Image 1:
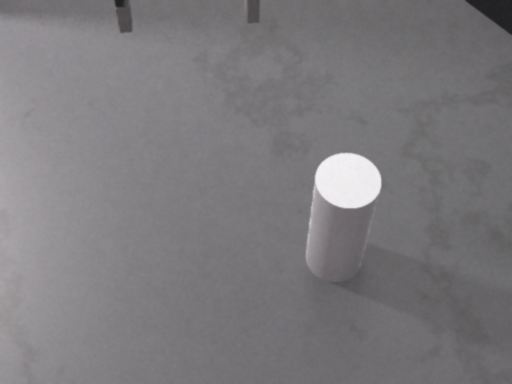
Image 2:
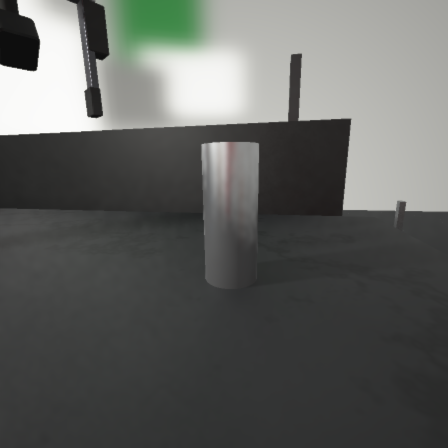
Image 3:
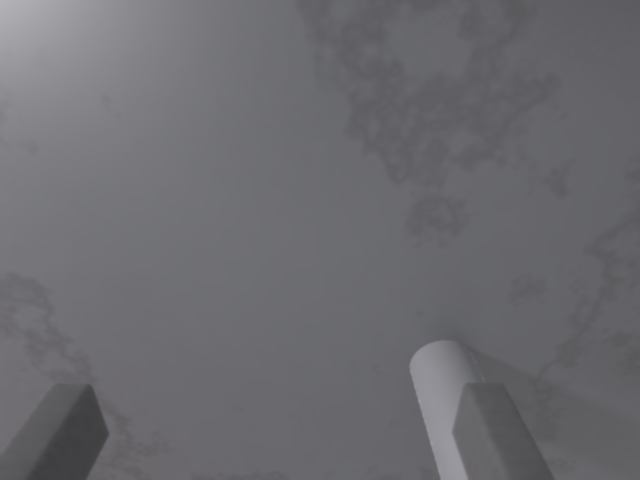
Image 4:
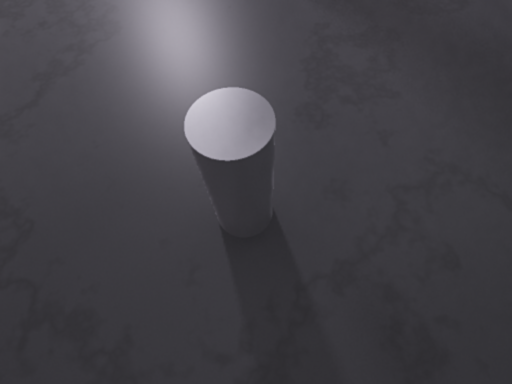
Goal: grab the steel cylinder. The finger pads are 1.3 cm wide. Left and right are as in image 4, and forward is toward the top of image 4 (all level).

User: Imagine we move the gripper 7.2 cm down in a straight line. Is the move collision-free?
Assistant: Yes.
